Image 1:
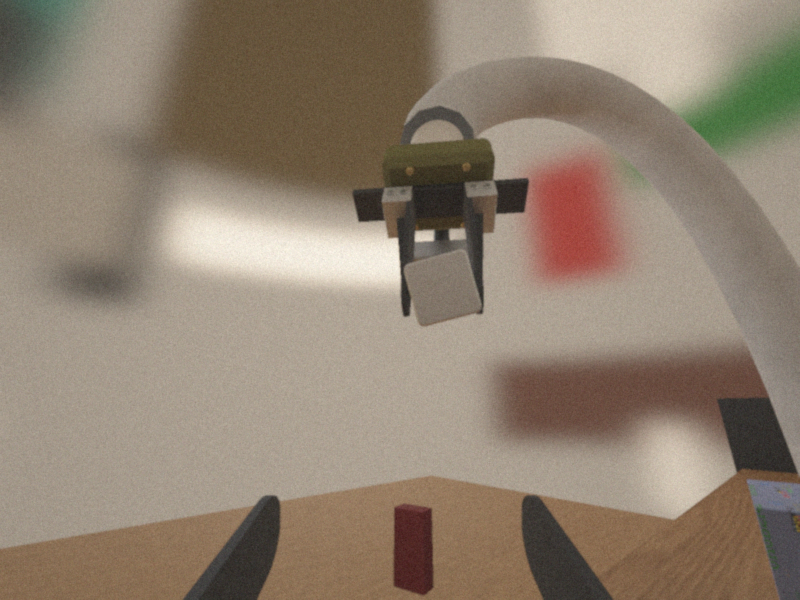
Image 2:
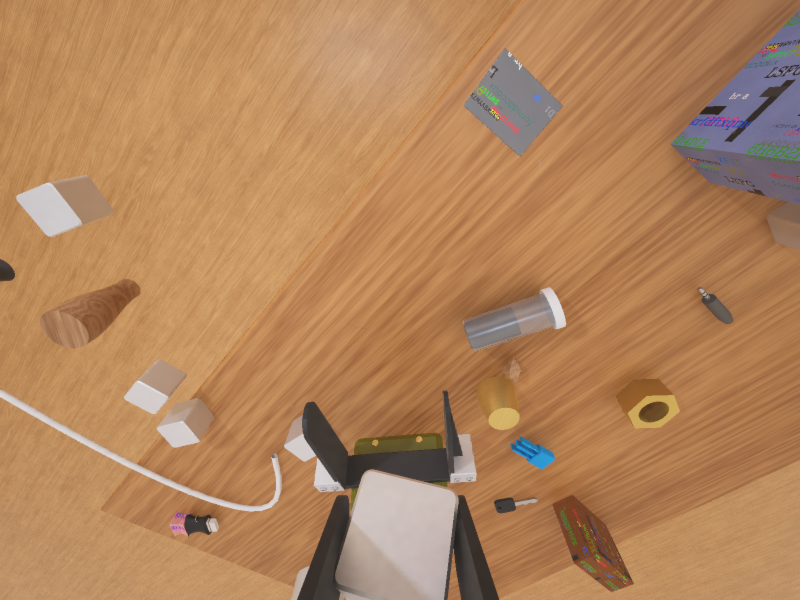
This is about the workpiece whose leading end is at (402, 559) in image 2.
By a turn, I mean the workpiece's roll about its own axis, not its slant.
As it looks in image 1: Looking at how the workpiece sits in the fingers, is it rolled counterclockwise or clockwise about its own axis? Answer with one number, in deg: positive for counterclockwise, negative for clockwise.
13

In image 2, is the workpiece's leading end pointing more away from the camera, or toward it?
Away
